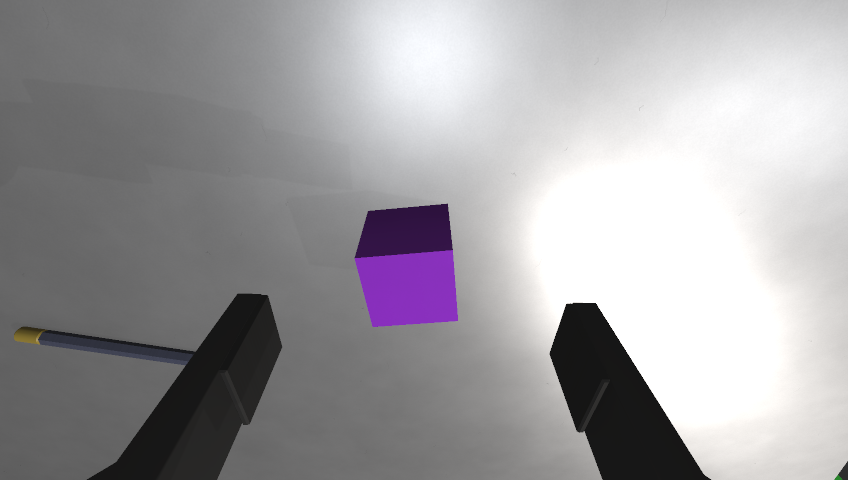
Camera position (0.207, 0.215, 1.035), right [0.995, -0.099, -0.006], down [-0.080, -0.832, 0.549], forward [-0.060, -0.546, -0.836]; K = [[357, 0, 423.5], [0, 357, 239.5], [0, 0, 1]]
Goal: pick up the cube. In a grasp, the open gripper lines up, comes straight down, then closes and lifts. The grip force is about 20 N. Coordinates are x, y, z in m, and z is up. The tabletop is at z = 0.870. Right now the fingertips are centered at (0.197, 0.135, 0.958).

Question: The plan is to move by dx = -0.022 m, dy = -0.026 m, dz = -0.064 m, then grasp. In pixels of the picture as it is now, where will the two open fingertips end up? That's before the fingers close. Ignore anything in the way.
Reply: (295, 266) and (467, 271)

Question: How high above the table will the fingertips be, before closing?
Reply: 0.025 m

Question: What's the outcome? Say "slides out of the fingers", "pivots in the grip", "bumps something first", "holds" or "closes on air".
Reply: holds

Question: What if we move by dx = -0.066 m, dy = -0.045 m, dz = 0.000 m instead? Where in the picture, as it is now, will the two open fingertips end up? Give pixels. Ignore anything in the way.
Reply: (147, 415) and (370, 421)

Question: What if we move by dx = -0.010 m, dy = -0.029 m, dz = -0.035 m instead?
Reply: (303, 310) and (501, 315)

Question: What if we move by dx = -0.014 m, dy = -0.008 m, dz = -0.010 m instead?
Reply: (253, 319) and (502, 325)

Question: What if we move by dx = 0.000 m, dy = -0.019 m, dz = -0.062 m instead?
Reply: (335, 253) and (513, 258)

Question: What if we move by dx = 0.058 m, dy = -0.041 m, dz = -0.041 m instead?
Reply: (462, 310) and (649, 315)

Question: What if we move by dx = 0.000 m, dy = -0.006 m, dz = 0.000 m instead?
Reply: (282, 335) and (554, 342)
